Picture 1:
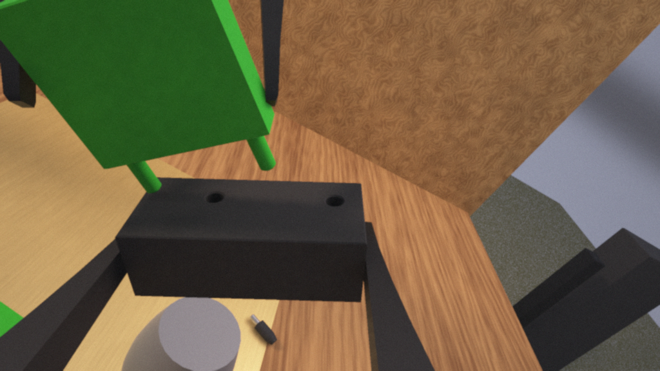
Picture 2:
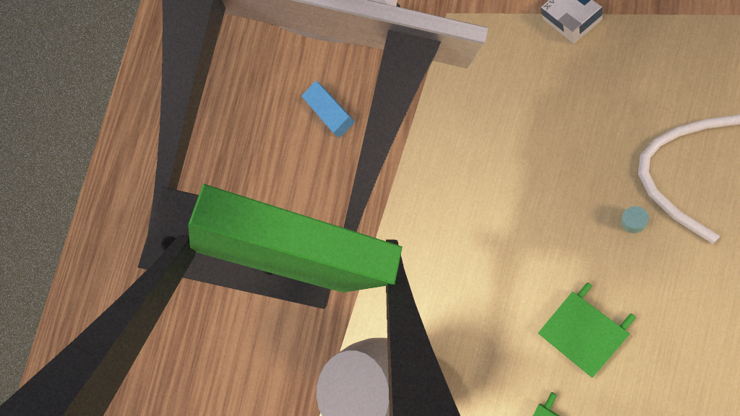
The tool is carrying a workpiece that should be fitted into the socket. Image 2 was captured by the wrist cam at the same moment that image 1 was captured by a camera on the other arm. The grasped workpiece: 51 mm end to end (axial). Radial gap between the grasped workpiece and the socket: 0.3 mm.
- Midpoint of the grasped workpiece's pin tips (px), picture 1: (210, 178)
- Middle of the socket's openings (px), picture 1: (274, 198)
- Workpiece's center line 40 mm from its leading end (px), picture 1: (122, 31)
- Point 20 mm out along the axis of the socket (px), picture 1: (270, 132)
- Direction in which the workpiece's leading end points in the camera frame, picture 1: [0.26, 0.73, 0.63]
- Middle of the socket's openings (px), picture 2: (220, 255)
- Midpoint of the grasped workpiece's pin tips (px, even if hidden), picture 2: (268, 262)
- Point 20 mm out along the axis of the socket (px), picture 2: (200, 250)
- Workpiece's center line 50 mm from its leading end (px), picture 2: (303, 236)
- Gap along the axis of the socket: 7 mm
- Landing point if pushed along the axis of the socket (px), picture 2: (271, 263)
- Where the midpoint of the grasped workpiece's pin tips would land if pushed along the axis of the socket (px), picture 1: (213, 198)
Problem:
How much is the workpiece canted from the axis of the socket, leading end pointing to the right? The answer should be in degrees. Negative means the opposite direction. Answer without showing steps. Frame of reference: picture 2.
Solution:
-18
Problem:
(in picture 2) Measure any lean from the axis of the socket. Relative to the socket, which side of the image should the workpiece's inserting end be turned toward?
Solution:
Right
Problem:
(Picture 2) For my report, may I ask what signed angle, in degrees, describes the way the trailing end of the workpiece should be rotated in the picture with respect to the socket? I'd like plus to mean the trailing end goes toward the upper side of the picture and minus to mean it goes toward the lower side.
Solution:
-4°
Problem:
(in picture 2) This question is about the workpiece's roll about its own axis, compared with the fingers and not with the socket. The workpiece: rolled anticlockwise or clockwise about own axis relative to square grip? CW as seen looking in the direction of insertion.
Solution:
Clockwise
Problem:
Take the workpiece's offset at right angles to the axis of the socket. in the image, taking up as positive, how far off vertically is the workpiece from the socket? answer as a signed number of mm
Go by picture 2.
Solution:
-3 mm
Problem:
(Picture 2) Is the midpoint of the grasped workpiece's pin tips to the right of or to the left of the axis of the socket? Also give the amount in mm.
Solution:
Right, 16 mm
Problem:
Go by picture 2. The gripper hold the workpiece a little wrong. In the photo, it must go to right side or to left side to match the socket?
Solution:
Left side
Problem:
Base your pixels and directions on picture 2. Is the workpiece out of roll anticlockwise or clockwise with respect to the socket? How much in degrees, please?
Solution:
Clockwise, 2°
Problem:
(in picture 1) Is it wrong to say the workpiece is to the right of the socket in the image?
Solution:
Yes
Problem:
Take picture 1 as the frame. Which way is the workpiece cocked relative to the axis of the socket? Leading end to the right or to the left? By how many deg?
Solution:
Right, 18°
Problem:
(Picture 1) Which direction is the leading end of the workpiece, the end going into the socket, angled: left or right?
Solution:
right
